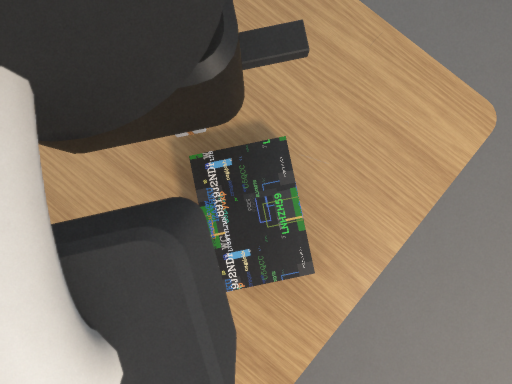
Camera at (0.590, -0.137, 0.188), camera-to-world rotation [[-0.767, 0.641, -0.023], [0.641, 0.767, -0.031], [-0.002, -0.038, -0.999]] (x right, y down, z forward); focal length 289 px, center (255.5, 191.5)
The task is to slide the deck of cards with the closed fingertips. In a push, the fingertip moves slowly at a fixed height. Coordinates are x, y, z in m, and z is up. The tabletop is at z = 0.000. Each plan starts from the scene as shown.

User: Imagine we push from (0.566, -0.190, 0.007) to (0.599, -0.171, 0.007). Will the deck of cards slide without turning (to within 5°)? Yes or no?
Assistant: No

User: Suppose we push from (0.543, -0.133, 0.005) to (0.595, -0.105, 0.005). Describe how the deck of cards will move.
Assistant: It slides, and turns clockwise by about 20° (seen from above).

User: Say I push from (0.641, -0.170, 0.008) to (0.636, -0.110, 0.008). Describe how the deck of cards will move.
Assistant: It slides, and turns counterclockwise by about 15° (seen from above).

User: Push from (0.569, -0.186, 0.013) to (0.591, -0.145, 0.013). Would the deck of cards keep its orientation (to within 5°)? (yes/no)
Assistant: yes

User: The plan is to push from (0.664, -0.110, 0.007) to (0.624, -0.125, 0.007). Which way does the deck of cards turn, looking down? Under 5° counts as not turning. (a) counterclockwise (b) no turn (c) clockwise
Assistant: a

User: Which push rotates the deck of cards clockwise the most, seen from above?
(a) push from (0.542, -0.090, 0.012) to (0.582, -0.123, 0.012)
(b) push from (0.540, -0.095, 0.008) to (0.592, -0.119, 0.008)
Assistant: (b)

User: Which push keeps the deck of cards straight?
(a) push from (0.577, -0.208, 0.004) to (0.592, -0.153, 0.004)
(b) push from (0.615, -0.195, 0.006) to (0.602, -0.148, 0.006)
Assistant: (a)
